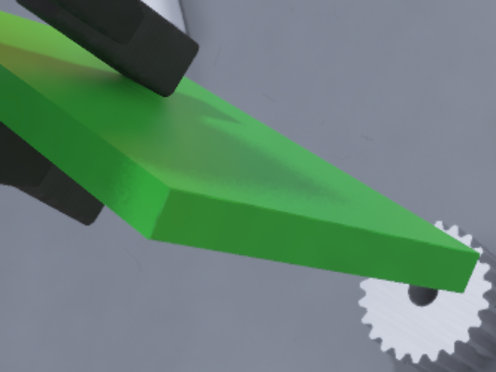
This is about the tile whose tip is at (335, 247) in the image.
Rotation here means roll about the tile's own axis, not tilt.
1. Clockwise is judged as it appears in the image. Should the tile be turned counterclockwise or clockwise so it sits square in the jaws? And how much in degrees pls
clockwise, 15°

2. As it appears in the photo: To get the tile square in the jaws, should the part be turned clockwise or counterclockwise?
clockwise

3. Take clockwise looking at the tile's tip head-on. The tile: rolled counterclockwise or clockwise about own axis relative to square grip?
counterclockwise
